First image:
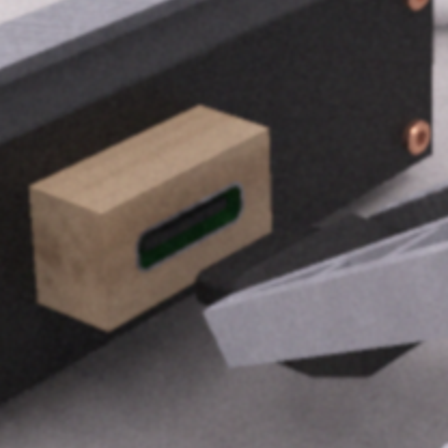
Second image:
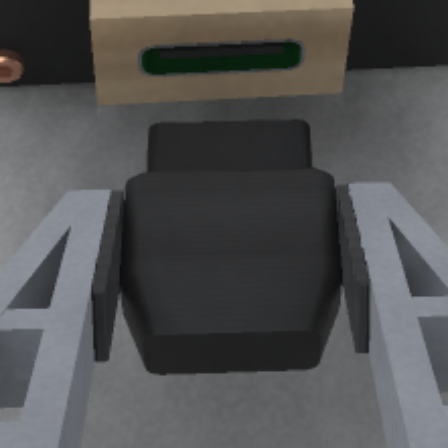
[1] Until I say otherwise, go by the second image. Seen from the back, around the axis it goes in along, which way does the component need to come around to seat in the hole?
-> Clockwise
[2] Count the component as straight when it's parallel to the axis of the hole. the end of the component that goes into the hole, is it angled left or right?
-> right
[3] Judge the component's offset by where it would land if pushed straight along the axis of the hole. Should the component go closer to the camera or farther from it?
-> Closer
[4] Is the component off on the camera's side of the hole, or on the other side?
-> the other side
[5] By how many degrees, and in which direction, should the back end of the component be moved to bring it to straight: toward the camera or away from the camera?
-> 2.5°, away from the camera
